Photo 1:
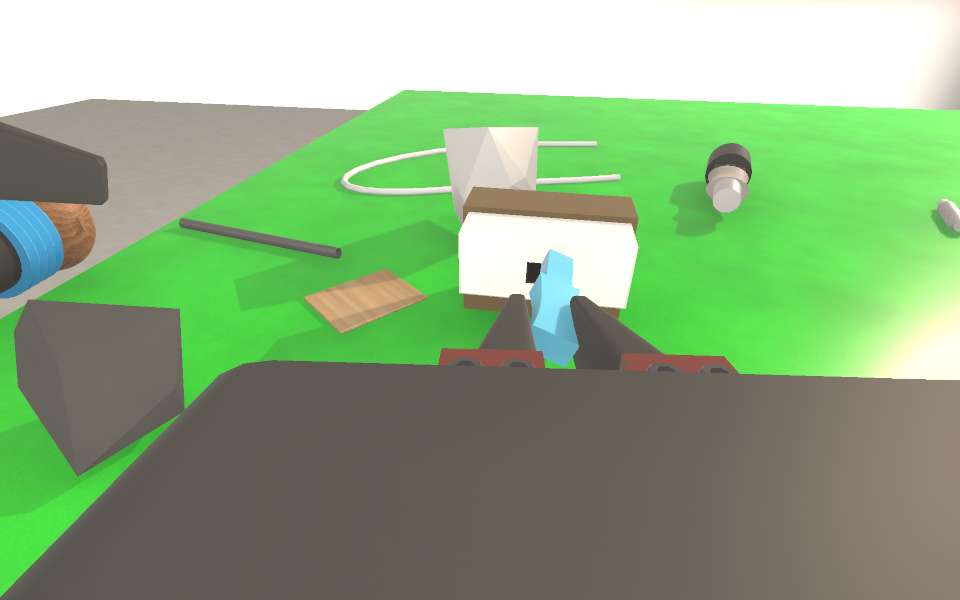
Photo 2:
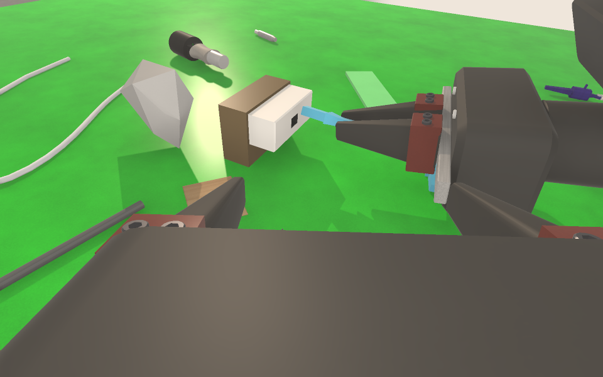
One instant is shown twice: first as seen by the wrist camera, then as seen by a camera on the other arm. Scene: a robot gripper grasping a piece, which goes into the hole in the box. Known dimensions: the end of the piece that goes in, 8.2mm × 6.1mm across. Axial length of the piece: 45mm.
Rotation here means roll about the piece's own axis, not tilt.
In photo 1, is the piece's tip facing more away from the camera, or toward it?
Away
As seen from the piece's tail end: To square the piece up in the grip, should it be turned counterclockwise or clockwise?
Counterclockwise
